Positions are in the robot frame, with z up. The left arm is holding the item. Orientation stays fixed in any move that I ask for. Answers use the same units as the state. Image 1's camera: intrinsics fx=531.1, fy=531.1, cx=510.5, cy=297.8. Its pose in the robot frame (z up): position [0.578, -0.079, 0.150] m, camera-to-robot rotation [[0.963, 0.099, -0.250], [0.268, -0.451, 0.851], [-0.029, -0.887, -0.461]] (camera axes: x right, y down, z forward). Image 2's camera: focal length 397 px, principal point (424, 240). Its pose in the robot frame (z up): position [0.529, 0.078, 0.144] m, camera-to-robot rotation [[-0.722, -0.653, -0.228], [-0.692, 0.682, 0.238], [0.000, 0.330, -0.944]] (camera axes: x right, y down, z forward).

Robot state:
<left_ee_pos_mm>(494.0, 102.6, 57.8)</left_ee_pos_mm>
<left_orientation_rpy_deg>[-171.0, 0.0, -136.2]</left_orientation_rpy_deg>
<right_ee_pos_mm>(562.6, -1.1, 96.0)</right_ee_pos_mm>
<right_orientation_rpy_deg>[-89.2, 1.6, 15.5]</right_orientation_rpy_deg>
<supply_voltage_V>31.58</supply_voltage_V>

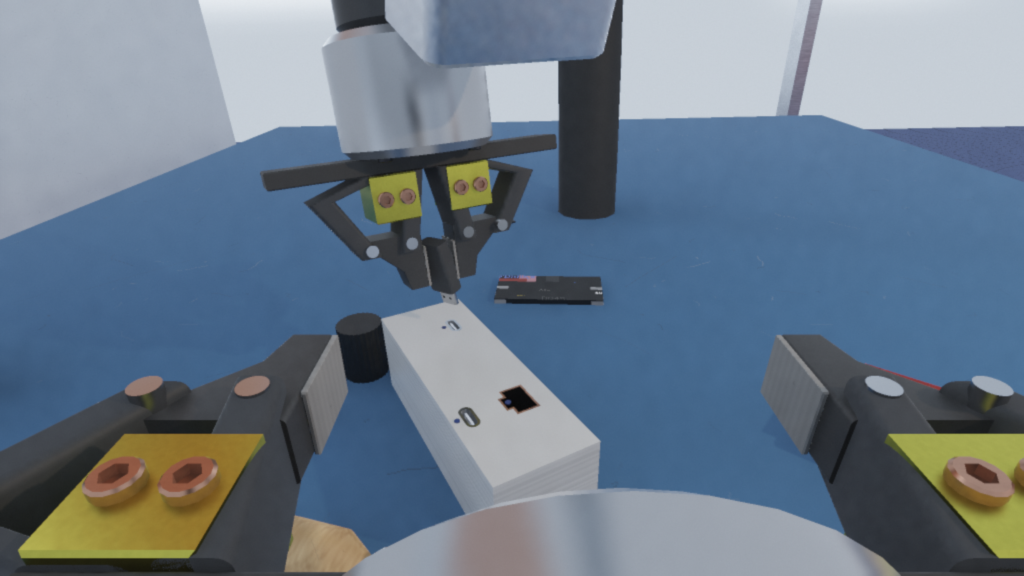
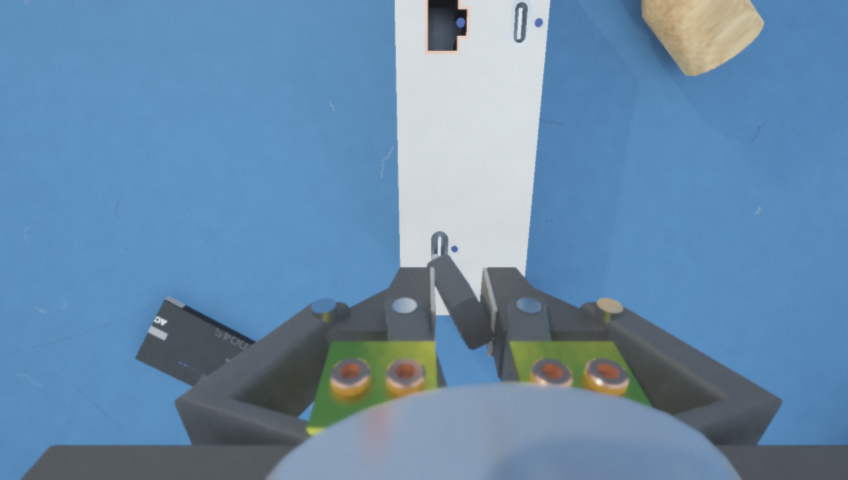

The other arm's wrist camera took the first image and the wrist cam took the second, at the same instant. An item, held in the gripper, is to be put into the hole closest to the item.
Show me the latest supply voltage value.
31.58 V
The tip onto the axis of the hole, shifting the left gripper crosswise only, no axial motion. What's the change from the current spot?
(0.7, -1.2, 0.0)
